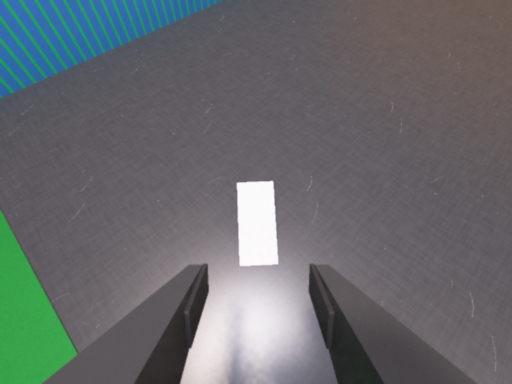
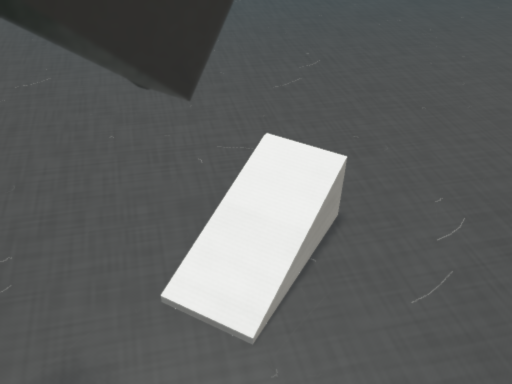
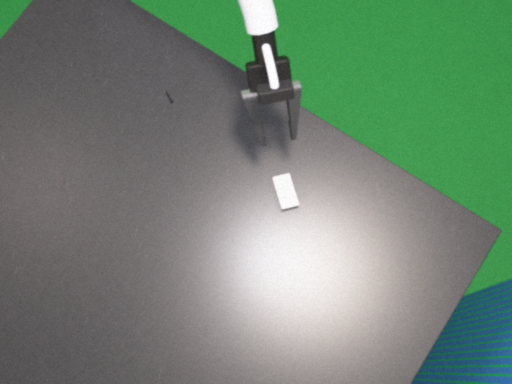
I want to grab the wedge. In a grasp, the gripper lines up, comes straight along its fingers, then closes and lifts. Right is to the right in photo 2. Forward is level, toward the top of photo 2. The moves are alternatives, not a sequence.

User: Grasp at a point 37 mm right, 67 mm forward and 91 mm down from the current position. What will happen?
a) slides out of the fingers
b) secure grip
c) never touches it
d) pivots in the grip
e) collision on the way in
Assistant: b

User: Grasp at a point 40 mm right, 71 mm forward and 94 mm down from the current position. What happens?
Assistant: It's held firmly, and lifts cleanly.

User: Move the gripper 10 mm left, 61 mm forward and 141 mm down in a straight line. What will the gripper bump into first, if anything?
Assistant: The table

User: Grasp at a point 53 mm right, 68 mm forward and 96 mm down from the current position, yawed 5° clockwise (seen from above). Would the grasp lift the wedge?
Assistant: No.

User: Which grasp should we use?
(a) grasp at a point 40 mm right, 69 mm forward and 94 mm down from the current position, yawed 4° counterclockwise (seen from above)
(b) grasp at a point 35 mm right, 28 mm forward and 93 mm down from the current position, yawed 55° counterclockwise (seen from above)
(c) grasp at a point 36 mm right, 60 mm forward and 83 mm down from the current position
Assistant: (a)

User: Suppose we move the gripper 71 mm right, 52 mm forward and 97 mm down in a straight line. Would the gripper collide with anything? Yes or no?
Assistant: Yes

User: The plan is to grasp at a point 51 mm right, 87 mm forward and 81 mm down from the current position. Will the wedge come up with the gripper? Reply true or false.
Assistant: true

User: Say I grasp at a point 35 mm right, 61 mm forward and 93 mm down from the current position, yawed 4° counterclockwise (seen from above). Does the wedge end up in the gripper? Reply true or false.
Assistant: true

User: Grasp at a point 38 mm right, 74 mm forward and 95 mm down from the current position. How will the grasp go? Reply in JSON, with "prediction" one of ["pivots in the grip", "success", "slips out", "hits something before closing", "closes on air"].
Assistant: {"prediction": "success"}

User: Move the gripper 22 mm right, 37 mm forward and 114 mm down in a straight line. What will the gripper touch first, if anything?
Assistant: The table
